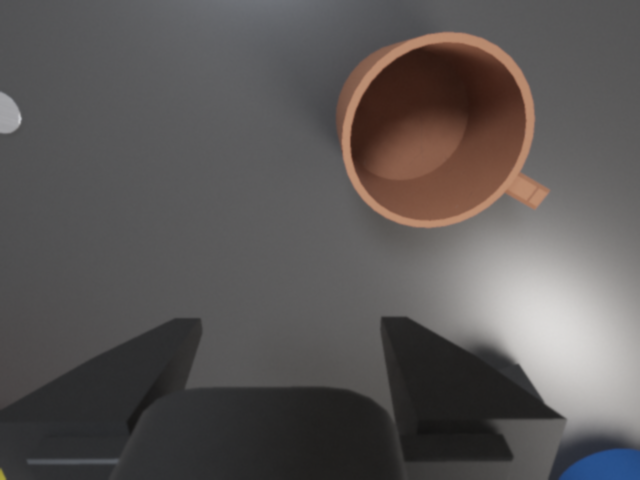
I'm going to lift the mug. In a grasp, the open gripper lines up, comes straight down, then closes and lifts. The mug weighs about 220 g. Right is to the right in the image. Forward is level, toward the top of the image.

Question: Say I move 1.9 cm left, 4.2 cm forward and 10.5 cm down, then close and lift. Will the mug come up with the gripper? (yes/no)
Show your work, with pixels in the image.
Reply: Open fingertips: (211, 136) and (321, 135)
Their height above the table: 5.1 cm
Way in: a finger hits the mug at (343, 137).
Answer: no
